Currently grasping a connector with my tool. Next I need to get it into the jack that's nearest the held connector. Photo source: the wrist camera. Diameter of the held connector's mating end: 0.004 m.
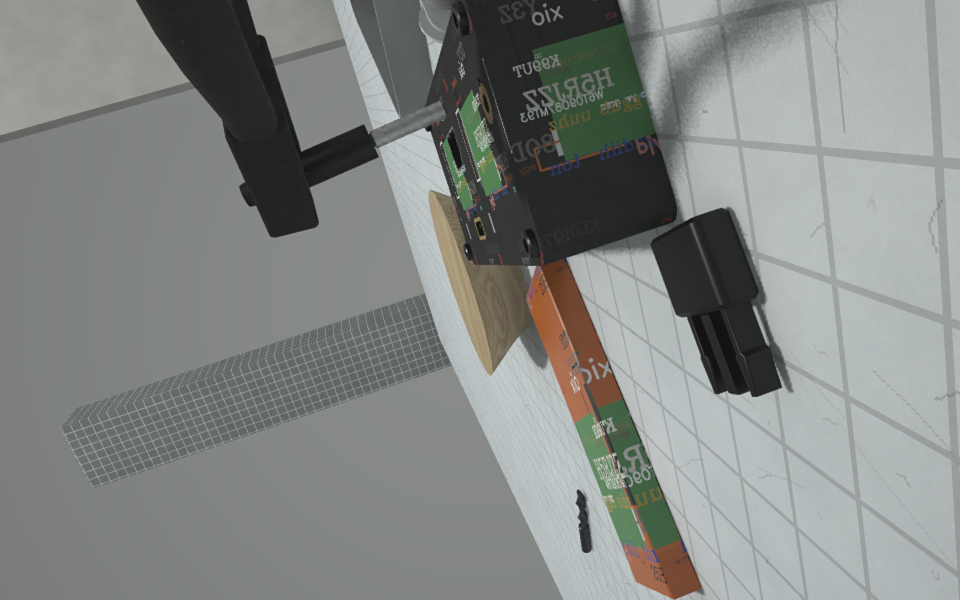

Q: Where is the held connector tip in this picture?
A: [445, 108]

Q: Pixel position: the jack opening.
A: [486, 103]

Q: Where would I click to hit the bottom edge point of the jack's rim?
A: [488, 113]

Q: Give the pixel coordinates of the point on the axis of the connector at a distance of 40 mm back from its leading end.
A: [280, 180]

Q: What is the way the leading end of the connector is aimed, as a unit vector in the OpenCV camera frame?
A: [0.91, -0.41, 0.04]

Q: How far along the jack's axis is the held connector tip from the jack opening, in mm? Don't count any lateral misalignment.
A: 9.5 mm

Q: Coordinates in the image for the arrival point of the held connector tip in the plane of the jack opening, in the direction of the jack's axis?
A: [485, 96]

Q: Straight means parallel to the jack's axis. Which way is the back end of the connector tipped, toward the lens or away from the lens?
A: Away from the lens

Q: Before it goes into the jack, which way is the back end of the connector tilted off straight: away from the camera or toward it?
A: The back end is tilted 2° away from the camera.

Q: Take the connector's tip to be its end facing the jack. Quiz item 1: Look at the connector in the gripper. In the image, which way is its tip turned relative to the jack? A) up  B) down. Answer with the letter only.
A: A

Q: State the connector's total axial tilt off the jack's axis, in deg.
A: 7°
